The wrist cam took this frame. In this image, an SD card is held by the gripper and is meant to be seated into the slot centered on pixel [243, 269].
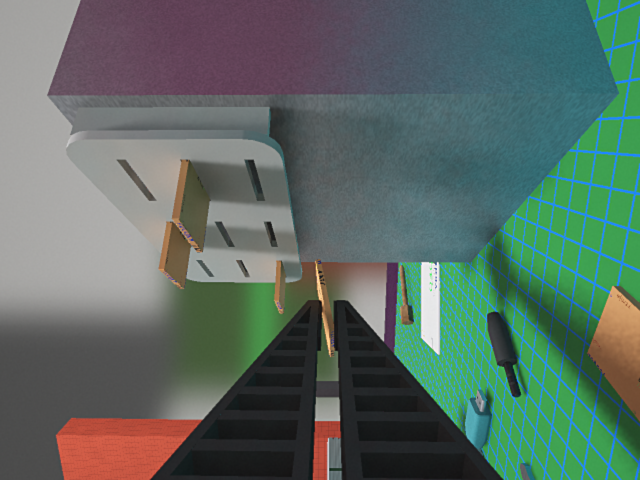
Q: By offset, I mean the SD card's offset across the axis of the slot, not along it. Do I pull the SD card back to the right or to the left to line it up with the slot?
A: left
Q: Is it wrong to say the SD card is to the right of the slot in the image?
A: No
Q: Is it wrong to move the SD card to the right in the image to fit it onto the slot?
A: Yes
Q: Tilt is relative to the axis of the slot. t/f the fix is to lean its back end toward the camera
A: false
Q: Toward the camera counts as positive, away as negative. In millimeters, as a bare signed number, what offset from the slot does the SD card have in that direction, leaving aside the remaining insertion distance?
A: 28.1
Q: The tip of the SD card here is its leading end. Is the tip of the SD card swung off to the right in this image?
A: No.
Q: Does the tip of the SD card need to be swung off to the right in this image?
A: Yes.
